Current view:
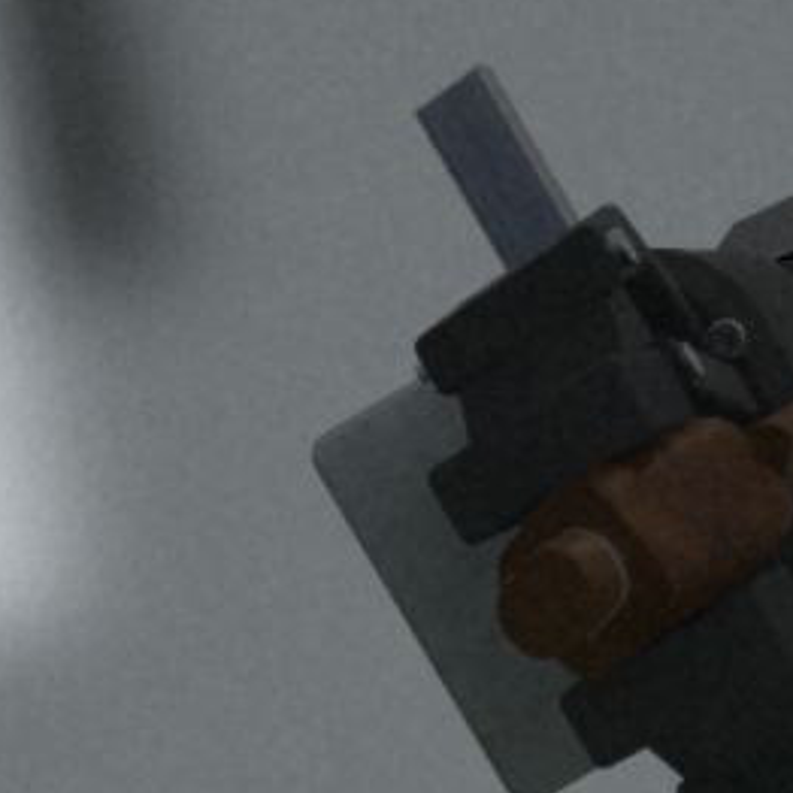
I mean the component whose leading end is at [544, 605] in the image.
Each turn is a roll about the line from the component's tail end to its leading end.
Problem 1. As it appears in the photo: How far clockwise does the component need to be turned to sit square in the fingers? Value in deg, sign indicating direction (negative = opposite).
13
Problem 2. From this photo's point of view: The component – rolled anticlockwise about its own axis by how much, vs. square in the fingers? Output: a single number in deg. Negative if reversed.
13
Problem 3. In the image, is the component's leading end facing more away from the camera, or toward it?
toward
